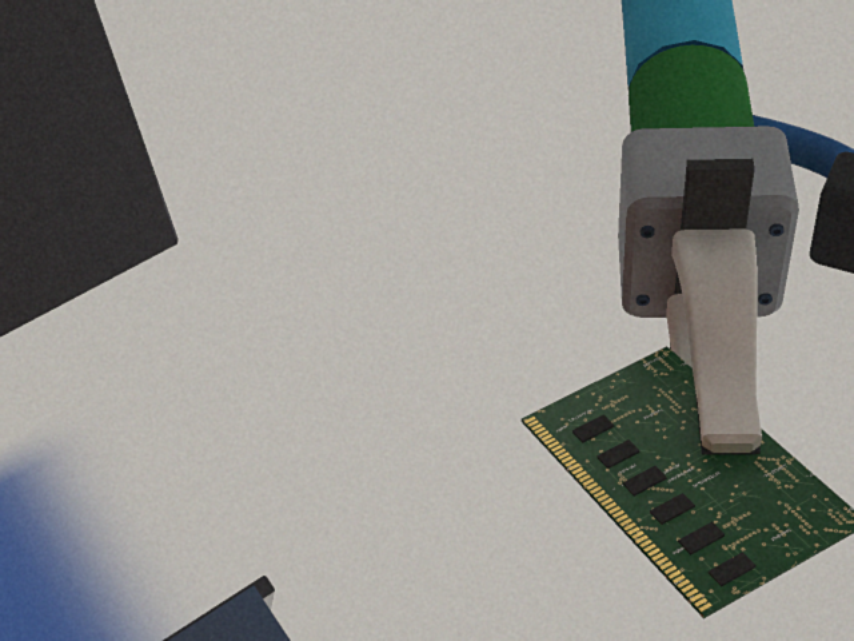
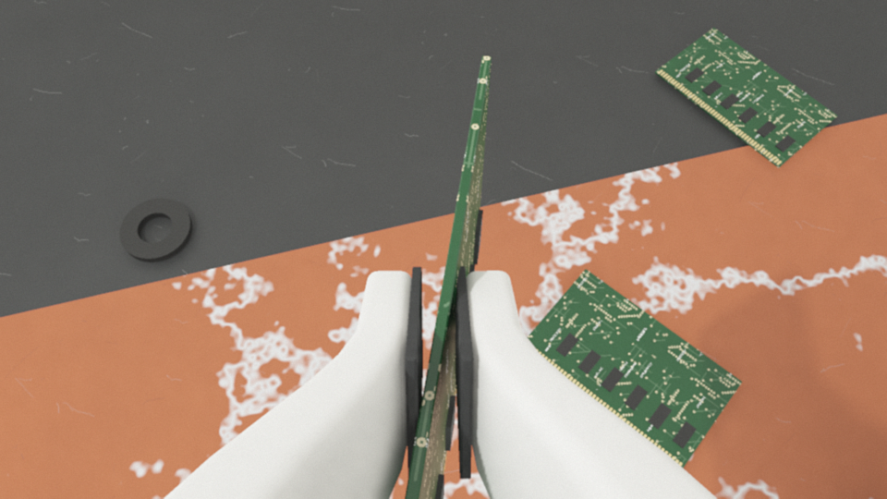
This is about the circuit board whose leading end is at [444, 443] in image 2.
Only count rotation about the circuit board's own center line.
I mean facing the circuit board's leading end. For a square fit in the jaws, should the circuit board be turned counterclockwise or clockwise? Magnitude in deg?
clockwise, 8.8°
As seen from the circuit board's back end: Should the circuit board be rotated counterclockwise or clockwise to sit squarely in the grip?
counterclockwise
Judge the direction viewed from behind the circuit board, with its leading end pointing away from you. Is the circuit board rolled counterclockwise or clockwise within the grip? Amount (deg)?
clockwise, 8.8°
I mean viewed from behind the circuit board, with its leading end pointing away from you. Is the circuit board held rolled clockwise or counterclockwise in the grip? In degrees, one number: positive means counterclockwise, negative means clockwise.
-8.8
